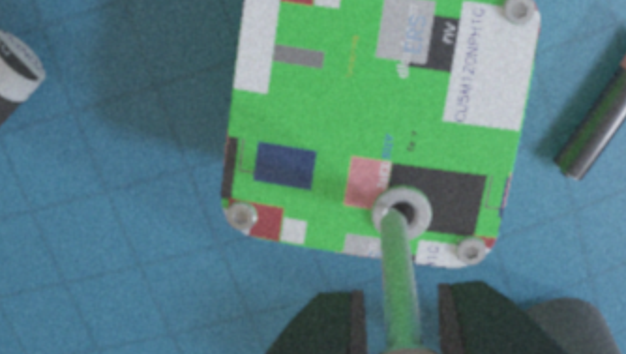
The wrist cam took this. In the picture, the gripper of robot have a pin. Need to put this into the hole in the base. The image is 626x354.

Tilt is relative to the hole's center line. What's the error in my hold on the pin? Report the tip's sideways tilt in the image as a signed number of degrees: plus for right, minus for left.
-2°

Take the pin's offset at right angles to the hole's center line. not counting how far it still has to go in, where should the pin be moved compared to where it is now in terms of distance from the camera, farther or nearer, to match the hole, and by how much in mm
farther, 1.6 mm

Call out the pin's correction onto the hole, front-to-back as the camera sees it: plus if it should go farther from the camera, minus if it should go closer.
+1.6 mm

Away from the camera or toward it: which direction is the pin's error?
Toward the camera.

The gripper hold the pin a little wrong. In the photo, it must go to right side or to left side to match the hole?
Right side

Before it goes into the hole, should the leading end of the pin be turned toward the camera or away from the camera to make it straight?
toward

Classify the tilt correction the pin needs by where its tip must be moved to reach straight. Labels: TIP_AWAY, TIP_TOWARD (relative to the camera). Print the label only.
TIP_TOWARD
